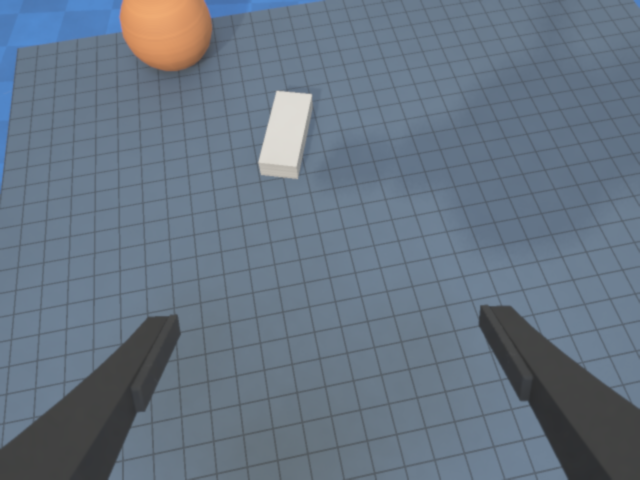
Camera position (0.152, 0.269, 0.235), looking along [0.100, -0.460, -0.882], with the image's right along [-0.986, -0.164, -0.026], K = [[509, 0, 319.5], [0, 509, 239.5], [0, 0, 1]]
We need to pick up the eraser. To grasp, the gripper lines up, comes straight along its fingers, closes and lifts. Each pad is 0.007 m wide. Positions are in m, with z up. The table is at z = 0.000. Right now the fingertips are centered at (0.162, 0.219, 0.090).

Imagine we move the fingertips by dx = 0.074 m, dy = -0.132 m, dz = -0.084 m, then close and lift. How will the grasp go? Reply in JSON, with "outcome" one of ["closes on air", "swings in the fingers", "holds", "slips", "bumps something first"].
{"outcome": "holds"}

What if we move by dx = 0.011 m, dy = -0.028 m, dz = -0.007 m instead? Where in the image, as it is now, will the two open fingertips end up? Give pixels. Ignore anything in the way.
(178, 248) and (441, 240)

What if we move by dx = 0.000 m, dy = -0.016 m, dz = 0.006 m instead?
(189, 267) and (485, 258)
